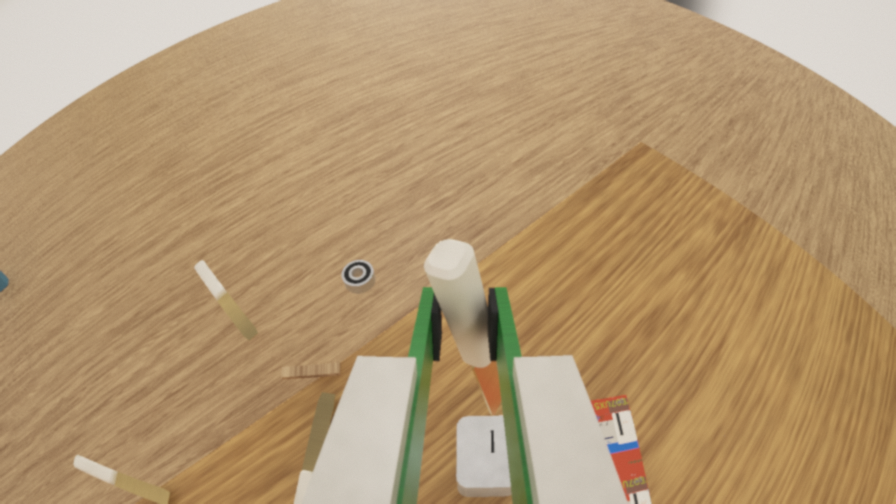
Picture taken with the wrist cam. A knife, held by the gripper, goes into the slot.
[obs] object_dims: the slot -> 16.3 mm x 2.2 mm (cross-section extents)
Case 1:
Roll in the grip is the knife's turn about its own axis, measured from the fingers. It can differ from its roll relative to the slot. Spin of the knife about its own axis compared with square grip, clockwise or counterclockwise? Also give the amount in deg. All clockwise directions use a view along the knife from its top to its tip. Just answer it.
clockwise, 26°

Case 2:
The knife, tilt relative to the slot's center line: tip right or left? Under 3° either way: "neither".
right

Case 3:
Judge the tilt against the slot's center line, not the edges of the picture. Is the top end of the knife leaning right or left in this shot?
Left.

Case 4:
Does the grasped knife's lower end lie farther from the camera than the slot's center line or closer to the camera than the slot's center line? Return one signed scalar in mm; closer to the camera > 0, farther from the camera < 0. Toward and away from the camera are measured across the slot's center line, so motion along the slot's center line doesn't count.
-8.0

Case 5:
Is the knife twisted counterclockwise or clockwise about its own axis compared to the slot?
clockwise

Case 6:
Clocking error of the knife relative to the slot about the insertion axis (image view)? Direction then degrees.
CW 26 deg

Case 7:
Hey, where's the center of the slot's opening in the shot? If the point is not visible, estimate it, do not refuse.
(492, 441)

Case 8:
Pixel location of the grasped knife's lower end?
(498, 406)

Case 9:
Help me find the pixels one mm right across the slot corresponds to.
1.5

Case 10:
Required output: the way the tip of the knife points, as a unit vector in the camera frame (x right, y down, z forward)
[0.19, 0.64, 0.74]

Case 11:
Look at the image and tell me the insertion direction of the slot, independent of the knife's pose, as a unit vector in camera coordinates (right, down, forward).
[0.02, 0.65, 0.76]

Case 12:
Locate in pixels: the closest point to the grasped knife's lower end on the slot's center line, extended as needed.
(498, 419)
